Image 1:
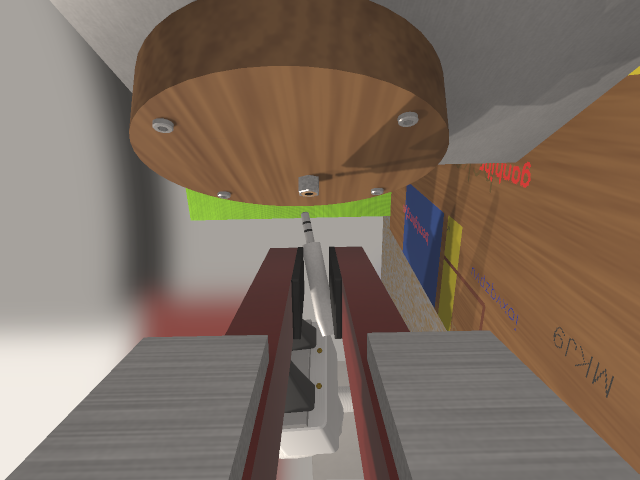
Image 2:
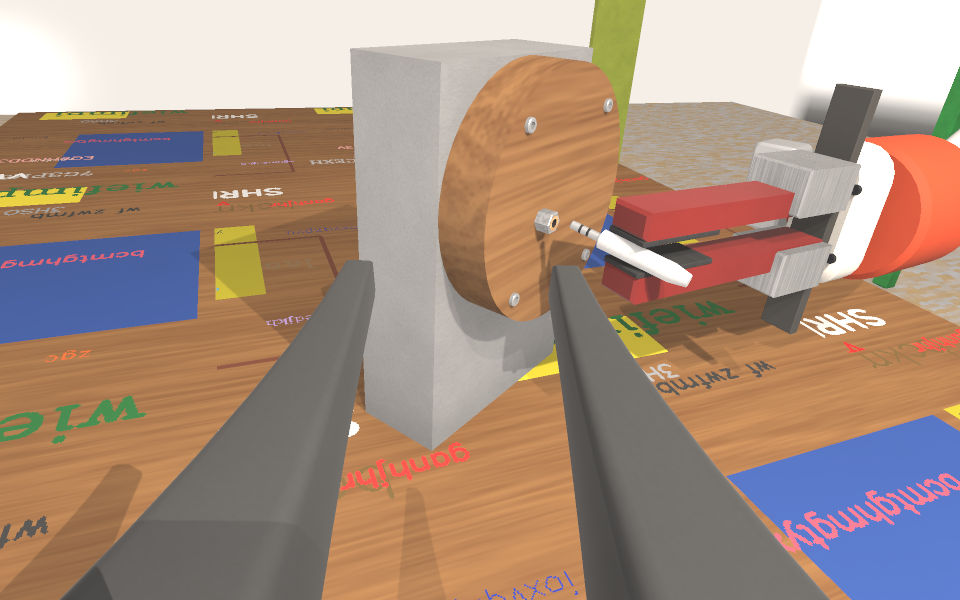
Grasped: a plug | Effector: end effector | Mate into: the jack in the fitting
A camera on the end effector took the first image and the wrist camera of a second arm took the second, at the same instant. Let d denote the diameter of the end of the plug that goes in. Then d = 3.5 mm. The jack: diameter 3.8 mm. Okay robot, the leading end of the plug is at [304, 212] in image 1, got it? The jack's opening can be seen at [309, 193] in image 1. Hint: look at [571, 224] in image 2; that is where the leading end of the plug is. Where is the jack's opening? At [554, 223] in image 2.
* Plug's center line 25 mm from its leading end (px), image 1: [316, 270]
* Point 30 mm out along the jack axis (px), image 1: [309, 264]
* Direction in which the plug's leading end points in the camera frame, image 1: [-0.20, -0.96, 0.21]
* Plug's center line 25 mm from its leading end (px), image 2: [626, 250]
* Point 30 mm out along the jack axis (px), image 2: [621, 242]
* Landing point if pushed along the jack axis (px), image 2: [554, 219]
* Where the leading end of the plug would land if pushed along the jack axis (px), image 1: [304, 194]
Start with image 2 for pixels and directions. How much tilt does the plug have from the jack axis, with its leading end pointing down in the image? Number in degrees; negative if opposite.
-9
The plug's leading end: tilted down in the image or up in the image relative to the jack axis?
Up
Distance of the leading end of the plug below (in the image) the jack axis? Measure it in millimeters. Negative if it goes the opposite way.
-1.6
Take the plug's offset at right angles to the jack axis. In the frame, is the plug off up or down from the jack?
up
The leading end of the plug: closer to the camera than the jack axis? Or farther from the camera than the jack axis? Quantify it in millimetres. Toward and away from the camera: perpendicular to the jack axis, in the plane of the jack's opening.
1.3 mm closer
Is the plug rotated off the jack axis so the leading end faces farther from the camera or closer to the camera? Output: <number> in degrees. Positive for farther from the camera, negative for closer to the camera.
-5
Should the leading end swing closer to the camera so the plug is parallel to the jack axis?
No
